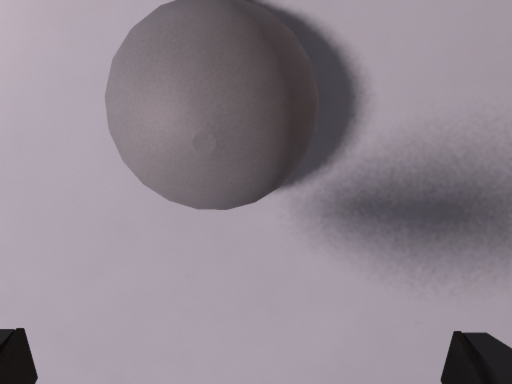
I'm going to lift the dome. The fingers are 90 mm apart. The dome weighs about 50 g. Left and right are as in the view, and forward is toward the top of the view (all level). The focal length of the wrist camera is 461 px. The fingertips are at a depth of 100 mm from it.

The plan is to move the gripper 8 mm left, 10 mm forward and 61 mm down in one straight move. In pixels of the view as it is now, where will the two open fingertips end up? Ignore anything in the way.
[80, 187] and [355, 190]

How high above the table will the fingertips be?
14 mm

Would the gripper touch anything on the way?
No

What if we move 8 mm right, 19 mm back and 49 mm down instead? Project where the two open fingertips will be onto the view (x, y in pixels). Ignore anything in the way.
[132, 281] and [404, 284]

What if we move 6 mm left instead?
[4, 352] and [418, 355]
